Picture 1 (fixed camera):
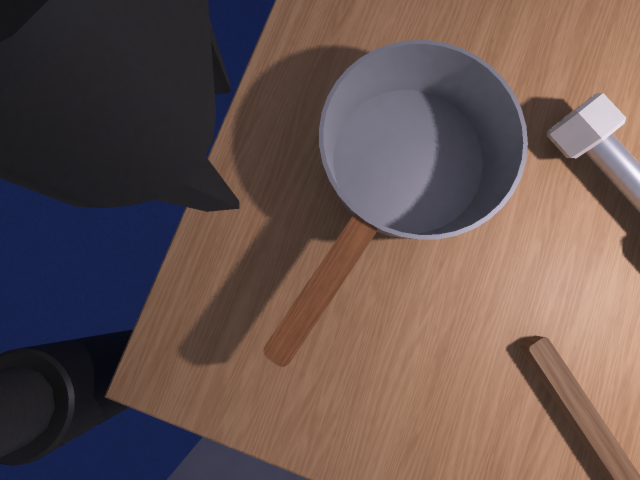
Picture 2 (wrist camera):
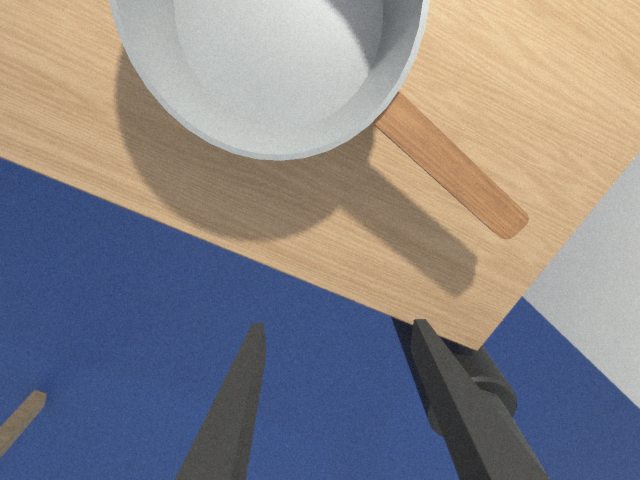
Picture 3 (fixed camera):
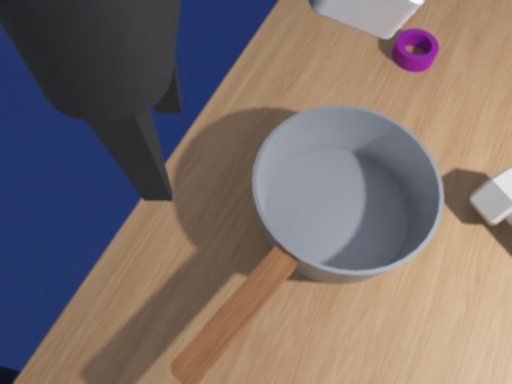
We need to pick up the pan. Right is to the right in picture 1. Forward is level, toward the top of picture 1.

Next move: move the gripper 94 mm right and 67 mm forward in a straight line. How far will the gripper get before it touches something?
All the way
